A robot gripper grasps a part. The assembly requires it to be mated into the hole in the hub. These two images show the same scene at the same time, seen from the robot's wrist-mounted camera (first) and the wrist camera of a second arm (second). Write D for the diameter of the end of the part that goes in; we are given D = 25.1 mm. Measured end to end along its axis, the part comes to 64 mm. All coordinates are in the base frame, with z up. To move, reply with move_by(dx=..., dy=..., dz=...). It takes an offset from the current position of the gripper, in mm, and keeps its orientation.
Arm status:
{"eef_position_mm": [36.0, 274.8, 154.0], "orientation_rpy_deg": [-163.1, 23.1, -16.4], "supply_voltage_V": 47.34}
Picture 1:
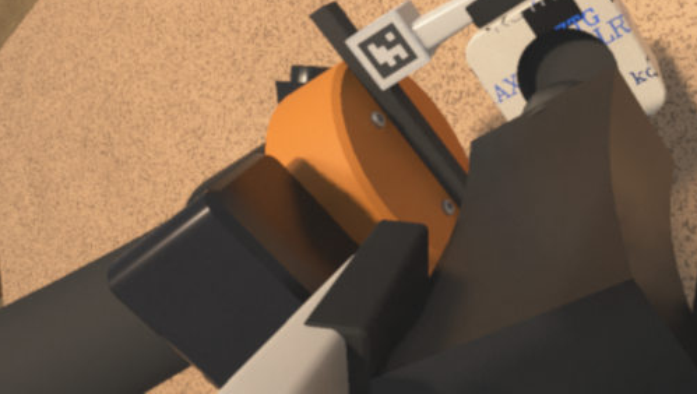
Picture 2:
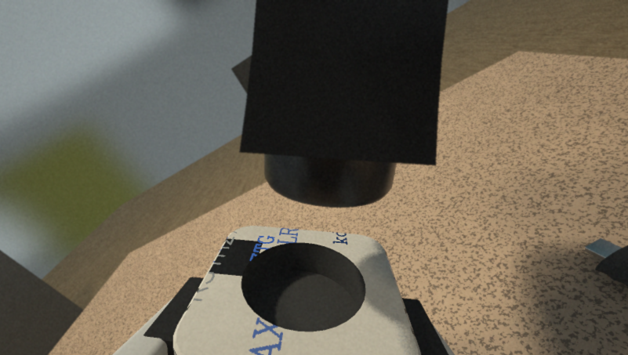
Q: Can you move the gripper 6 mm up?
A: move_by(dx=0.0, dy=0.0, dz=6.0)
